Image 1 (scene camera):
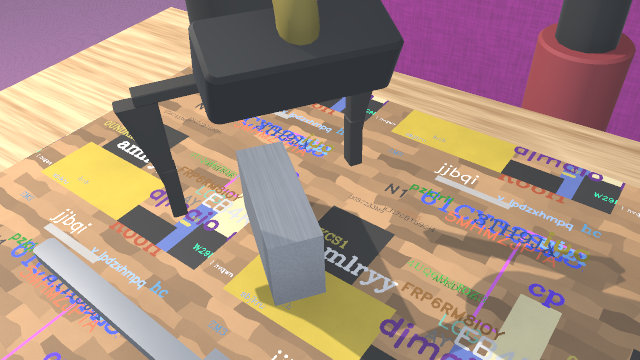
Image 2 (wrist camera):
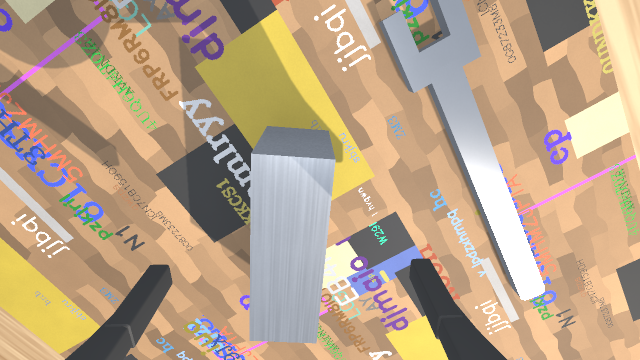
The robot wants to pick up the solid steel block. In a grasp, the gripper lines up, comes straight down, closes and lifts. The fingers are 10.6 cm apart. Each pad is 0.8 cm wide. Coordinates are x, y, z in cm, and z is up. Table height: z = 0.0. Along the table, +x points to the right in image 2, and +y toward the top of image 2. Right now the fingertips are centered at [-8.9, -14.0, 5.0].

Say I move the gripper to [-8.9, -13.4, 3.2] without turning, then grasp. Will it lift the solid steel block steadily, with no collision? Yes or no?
Yes
